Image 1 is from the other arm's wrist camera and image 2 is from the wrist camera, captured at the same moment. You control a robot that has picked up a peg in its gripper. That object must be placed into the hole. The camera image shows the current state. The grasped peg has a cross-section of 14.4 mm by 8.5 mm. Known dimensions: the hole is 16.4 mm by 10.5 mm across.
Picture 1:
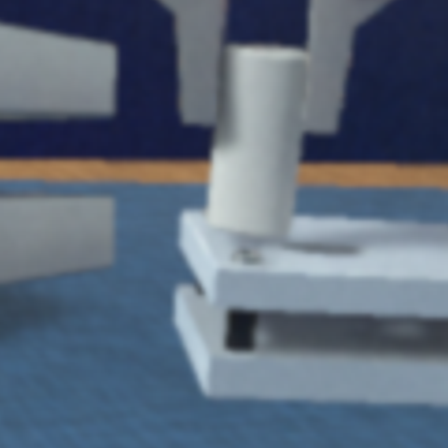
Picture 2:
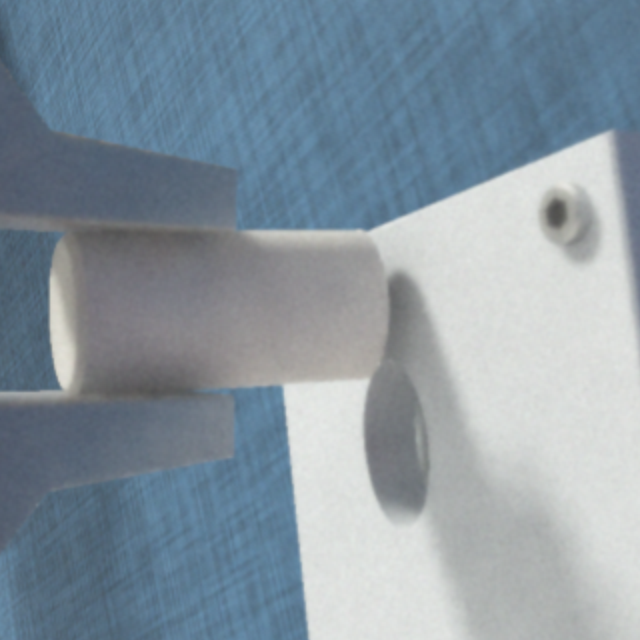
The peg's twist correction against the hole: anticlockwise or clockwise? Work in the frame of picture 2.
The twist correction is anticlockwise.
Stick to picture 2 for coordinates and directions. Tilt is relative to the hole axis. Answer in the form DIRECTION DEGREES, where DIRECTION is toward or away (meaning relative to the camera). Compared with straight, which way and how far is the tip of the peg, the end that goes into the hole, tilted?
toward 4
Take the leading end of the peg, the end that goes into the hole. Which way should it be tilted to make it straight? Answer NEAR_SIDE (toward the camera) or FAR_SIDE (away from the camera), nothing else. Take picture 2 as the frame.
FAR_SIDE
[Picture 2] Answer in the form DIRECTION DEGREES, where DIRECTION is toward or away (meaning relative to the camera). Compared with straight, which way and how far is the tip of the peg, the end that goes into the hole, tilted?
toward 4
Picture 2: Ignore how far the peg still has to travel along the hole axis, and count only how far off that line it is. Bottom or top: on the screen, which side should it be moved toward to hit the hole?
bottom
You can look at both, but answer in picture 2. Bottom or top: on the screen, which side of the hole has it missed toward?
top
